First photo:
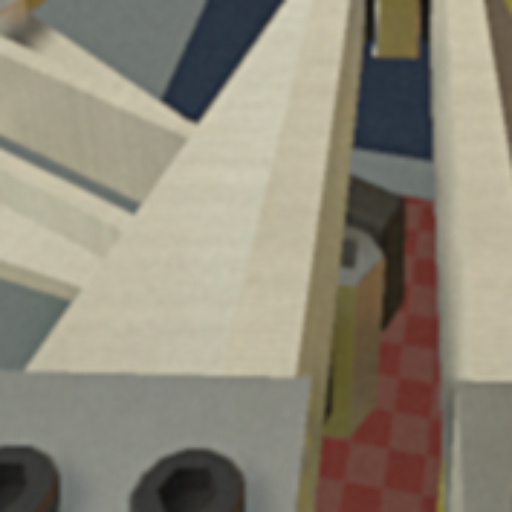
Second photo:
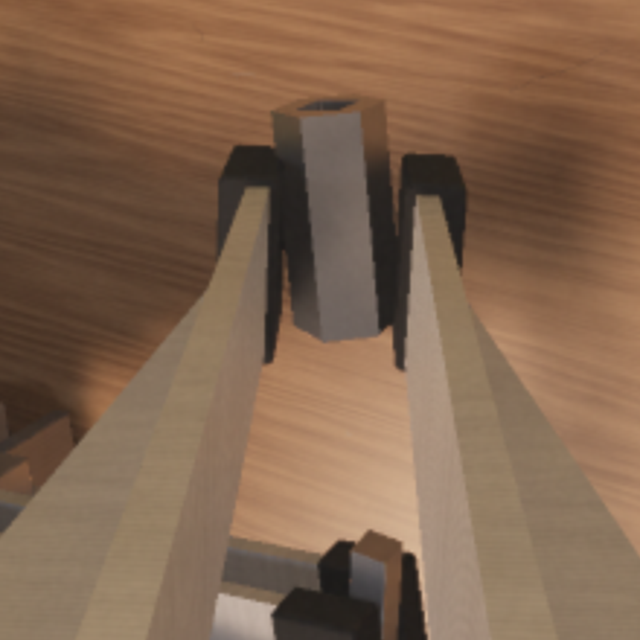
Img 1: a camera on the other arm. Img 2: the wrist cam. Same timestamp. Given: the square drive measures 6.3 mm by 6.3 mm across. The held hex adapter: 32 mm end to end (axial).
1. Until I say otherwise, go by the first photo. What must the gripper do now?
Swing the held hex adapter's rear end 7.8 degrees further from the camera, pivoting on its leading end. Roll it 2.4 degrees clockwise, as seen from its rear end. Shift the held hex adapter 0.86 cm to the right and 0.22 cm further from the camera. Then slide it straight on.
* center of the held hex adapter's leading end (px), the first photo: x=337, y=252
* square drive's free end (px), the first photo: x=396, y=43
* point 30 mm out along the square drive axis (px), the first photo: x=391, y=191
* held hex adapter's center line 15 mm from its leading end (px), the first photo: x=334, y=325
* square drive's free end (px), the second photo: x=377, y=546
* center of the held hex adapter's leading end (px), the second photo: x=348, y=321
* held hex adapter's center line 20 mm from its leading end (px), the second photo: x=335, y=187
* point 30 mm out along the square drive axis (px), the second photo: x=386, y=374
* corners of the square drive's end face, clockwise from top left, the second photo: x=368, y=529, x=404, y=542, x=386, y=564, x=350, y=550
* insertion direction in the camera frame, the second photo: [-0.04, 0.97, 0.25]
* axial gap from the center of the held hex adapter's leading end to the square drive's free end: 4.14 cm
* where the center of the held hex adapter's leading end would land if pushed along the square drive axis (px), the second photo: x=336, y=571
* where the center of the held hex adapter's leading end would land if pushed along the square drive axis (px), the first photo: x=338, y=52
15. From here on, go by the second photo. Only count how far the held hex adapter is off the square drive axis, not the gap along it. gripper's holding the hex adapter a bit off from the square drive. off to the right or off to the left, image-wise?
to the left
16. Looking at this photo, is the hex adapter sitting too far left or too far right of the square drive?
It's sitting too far left.
